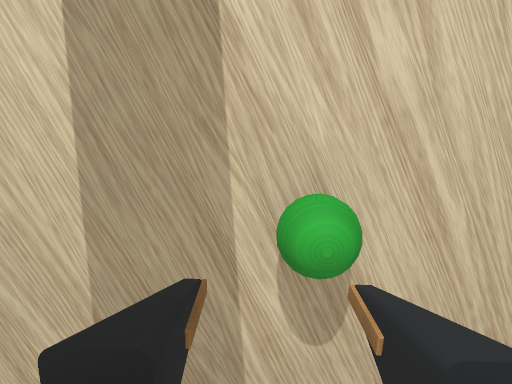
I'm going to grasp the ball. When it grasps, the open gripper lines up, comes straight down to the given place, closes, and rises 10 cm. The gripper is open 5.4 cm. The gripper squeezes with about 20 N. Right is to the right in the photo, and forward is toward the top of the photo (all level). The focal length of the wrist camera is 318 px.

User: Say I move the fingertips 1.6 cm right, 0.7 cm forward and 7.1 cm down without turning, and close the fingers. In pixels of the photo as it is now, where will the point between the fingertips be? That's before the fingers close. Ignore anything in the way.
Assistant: (297, 215)

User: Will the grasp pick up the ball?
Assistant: No.
